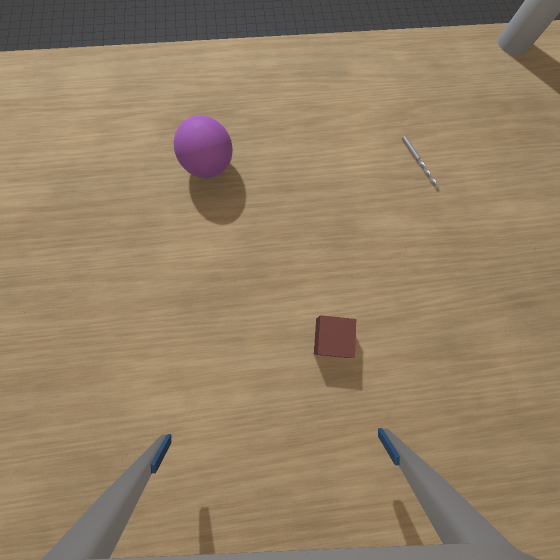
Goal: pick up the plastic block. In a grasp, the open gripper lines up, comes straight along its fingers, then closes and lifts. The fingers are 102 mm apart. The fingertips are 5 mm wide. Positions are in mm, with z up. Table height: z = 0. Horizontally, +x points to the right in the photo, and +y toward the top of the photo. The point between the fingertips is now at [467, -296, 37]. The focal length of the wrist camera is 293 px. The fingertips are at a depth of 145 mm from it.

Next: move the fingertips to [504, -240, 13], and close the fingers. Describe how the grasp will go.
It's held firmly, and lifts cleanly.

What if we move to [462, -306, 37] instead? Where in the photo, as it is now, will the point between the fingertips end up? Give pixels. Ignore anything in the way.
[265, 457]
